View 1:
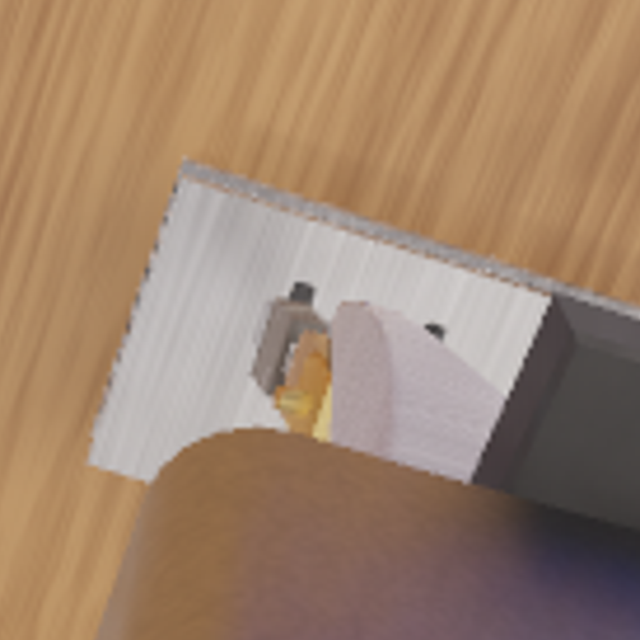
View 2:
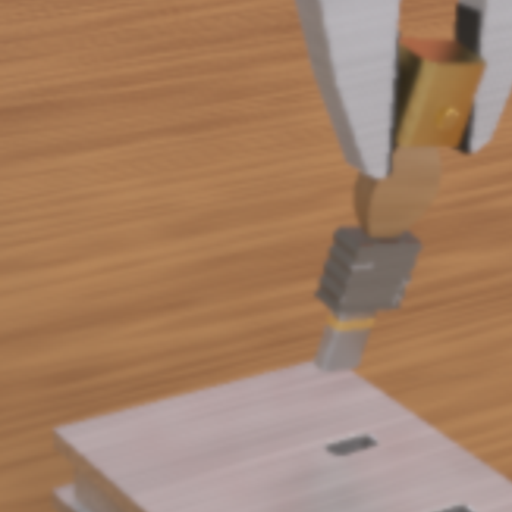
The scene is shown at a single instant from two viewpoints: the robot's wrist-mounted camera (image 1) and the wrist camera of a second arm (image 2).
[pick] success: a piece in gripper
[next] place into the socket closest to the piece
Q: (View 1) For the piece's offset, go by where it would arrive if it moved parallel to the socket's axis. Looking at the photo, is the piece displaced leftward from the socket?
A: Yes

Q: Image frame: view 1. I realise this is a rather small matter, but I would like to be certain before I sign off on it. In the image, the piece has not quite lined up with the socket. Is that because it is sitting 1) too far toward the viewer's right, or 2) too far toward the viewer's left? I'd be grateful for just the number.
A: 2

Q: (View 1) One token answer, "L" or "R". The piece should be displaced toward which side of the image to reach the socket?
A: R

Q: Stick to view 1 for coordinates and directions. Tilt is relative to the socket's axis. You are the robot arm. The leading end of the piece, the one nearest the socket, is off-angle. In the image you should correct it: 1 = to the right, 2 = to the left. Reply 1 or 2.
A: 1

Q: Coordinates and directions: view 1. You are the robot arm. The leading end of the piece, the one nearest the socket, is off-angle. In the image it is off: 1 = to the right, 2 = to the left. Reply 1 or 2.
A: 2

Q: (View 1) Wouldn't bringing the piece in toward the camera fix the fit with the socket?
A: No

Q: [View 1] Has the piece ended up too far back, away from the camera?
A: No

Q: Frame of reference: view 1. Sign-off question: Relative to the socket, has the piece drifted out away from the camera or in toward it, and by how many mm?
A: In toward the camera, 3.0 mm

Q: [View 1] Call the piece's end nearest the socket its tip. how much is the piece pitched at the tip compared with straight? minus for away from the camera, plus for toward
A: -4.3°

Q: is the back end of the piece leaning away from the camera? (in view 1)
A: no

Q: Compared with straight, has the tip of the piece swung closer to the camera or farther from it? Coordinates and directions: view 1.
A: farther
